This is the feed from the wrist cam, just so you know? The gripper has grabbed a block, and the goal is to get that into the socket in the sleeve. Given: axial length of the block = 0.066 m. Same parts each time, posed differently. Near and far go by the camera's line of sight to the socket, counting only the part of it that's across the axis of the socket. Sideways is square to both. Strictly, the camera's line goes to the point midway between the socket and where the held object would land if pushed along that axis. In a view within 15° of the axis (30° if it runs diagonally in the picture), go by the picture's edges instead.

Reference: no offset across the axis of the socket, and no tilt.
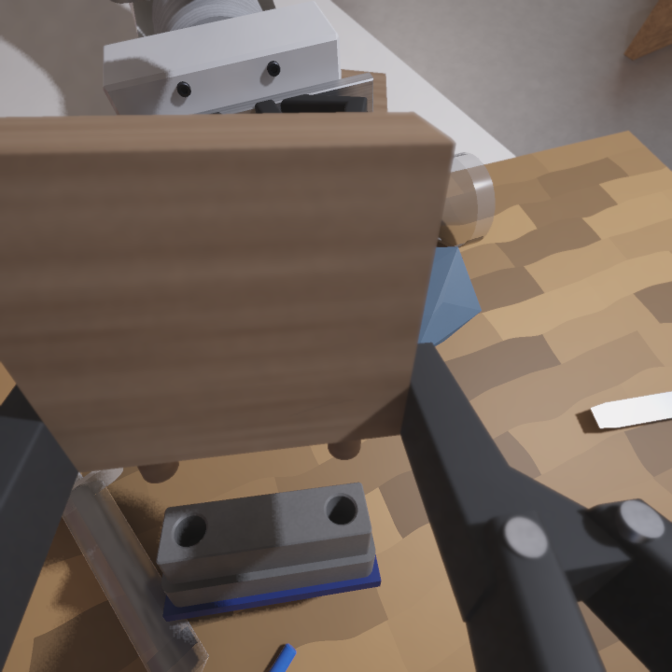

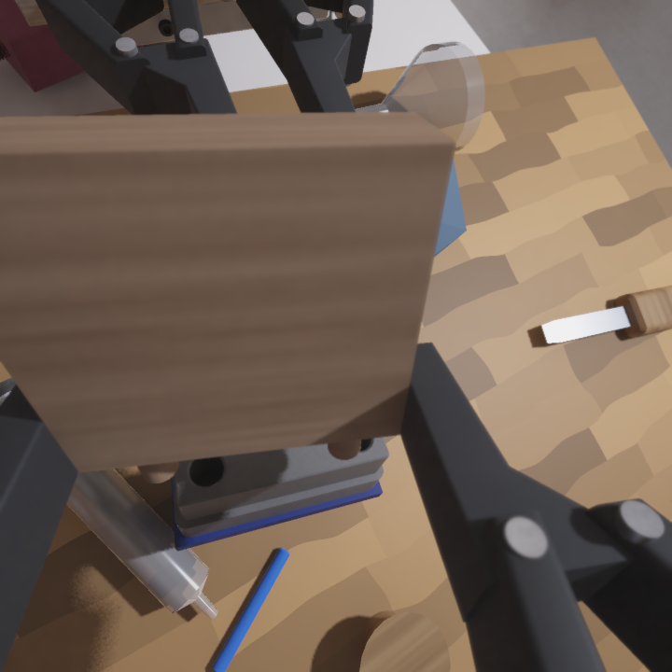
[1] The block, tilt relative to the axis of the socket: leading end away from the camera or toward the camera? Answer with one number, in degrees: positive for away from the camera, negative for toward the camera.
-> -12.8
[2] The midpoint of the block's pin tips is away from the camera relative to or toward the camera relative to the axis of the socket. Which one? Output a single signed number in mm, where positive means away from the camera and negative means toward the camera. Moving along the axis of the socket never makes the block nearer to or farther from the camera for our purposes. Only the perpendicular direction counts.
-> -7
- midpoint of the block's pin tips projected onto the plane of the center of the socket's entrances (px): (254, 476)
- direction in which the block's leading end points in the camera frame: [-0.02, 0.77, 0.64]

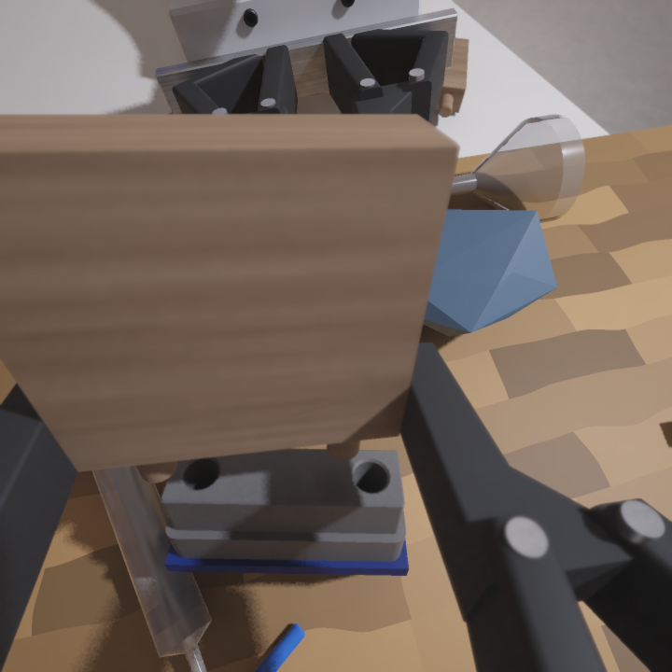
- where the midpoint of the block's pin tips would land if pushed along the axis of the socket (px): (257, 476)
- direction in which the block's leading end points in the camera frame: [-0.03, 0.77, 0.64]

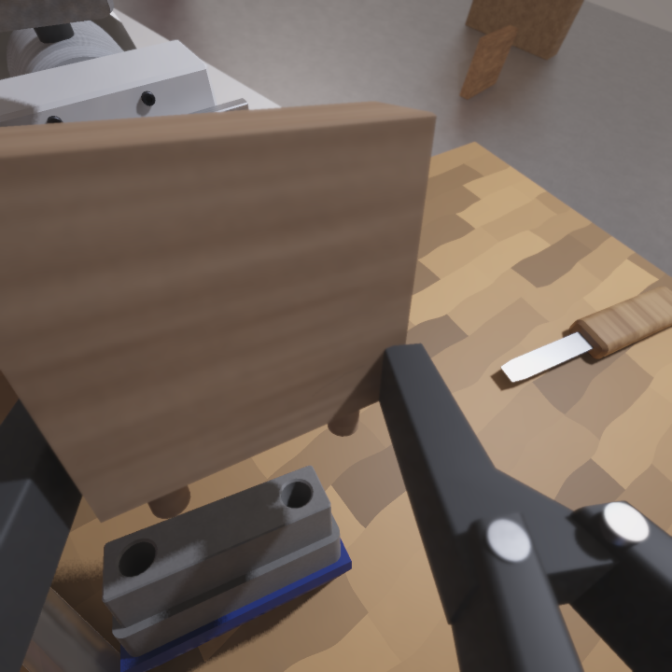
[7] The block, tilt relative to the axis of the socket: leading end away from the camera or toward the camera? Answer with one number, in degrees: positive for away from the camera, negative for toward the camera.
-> 3.3
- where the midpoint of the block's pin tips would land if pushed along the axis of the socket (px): (276, 521)
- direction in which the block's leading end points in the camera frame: [0.00, 0.80, 0.59]

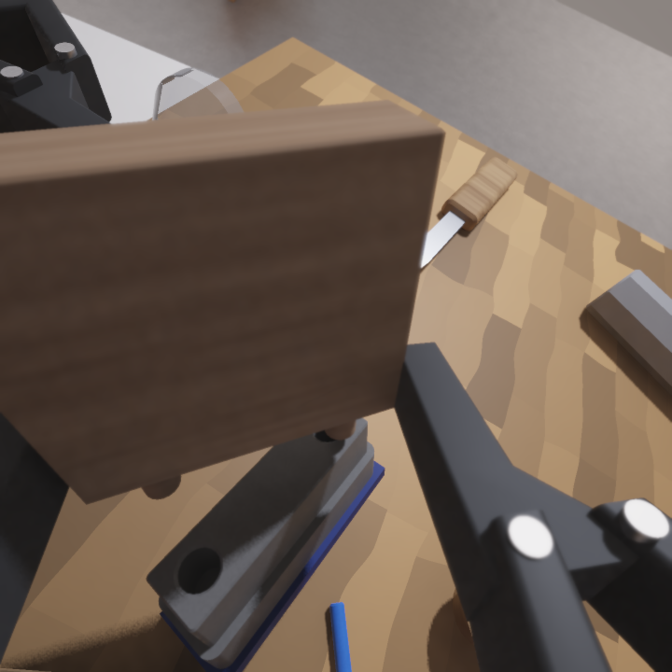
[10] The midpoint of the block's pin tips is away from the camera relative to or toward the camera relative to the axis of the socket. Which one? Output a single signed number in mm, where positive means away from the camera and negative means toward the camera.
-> 7
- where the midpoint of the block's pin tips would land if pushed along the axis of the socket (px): (259, 462)
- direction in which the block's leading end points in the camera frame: [-0.01, 0.73, 0.68]

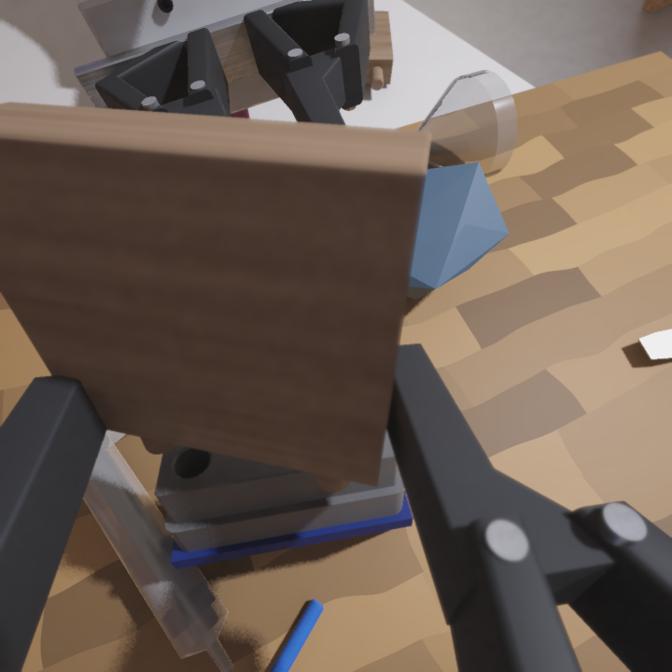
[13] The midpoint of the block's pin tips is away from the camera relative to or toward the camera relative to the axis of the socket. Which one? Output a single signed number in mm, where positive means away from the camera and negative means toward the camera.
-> -2
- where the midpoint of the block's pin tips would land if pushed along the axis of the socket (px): (247, 466)
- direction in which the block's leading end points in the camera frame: [-0.02, 0.77, 0.64]

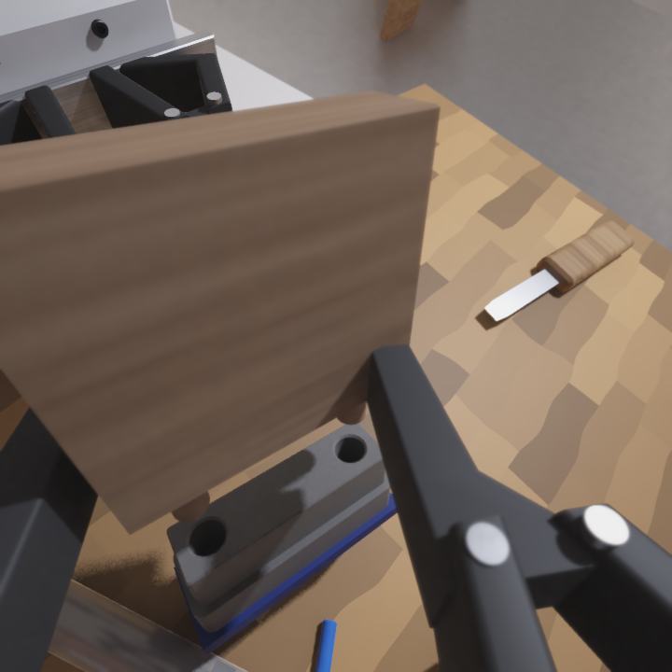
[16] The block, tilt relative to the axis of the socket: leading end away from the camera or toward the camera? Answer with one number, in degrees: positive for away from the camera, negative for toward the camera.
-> 0.1
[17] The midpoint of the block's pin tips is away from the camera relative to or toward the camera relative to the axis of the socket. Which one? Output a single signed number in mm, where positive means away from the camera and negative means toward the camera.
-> 0
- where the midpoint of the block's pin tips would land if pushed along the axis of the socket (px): (285, 489)
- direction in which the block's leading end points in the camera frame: [0.02, 0.77, 0.64]
